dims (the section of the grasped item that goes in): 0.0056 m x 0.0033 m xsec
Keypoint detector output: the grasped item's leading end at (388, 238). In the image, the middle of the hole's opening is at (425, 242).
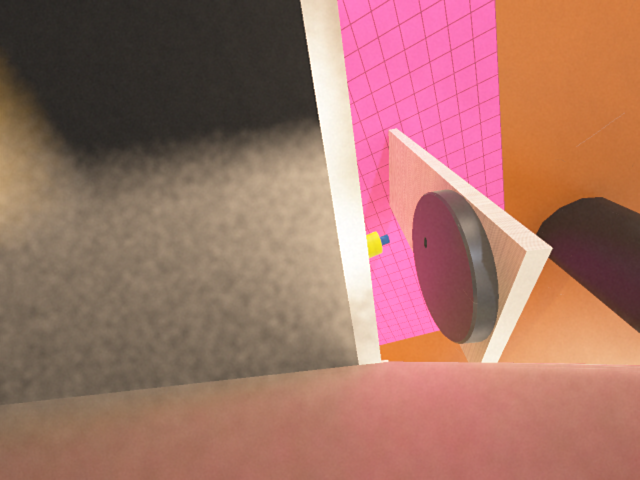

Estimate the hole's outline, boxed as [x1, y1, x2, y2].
[424, 237, 426, 248]
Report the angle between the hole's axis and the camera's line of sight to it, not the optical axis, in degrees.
73°
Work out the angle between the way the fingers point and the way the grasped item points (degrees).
73°
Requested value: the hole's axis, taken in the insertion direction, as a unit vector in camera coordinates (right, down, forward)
[0.98, -0.14, -0.11]
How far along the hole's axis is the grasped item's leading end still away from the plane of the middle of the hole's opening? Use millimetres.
18.4 mm
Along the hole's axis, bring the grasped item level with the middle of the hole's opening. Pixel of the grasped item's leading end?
(421, 233)
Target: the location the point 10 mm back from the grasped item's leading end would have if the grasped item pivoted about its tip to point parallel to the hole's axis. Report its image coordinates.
(370, 241)
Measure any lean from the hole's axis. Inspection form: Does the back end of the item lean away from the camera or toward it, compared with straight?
The back end leans 15° toward the camera.
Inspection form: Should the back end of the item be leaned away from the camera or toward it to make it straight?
The back end should be leaned 15° away from the camera.
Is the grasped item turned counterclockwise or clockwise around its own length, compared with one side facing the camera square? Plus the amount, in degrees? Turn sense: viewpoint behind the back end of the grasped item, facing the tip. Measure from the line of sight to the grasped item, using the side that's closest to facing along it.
Unclear from this view: probably between 39° clockwise and 9° counterclockwise. A closer look or another angle would help.
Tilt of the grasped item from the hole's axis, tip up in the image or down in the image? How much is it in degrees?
up, 13°
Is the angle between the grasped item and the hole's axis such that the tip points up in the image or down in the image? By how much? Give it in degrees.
up, 13°
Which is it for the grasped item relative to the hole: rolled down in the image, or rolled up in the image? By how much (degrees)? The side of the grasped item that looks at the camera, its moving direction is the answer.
Can't tell exactly from this view: somewhere between 24° up and 23° down. I'd look again from closer, or from another side.
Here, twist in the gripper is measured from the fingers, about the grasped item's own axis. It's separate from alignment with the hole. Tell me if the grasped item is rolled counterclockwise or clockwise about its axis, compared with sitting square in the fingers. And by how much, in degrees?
Unclear from this view: probably between 6° clockwise and 41° counterclockwise. I'd look again from closer, or from another side.
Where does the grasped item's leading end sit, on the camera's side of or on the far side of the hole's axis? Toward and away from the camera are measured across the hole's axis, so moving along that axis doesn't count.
far side
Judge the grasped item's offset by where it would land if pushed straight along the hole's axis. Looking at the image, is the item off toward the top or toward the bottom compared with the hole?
It's off toward the top of the image.
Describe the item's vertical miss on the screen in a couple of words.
Too far up
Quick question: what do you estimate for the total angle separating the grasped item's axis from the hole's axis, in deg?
20°
